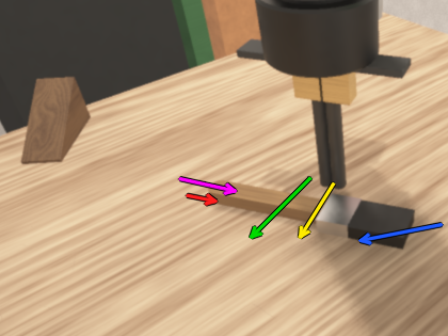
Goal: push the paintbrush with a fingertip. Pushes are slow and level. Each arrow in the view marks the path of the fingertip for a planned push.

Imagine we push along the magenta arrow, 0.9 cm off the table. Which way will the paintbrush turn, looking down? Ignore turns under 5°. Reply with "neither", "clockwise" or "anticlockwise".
neither
